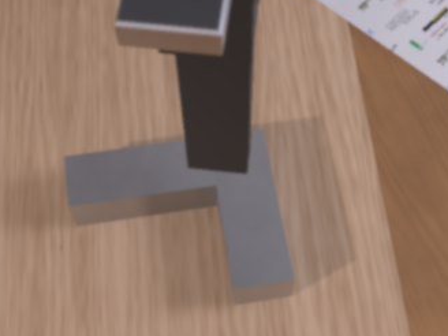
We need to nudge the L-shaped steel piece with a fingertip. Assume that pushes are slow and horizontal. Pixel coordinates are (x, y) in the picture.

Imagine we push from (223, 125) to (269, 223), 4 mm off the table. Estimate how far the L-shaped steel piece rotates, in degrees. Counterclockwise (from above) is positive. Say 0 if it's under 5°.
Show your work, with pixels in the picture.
In the picture, it goes mostly down.
The center of mass is at (198, 199). Projected to the push's height, it's at (199, 205).
The push's line passes right of the center of mass.
Pushing down, right of the center of mass, turns it clockwise.
Answer: -39
